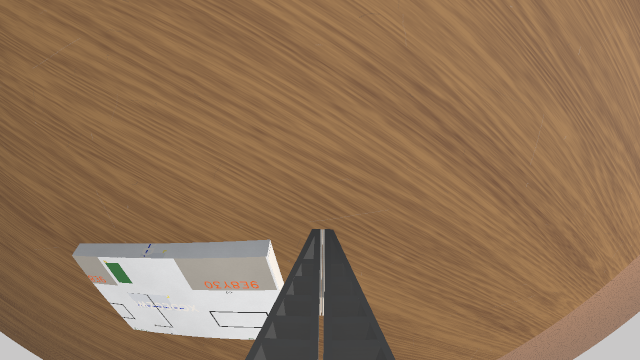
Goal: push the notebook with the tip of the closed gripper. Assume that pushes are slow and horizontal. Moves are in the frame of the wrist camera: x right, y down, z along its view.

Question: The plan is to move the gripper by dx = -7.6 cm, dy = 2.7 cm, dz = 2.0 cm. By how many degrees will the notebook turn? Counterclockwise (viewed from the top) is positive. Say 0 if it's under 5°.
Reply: 10
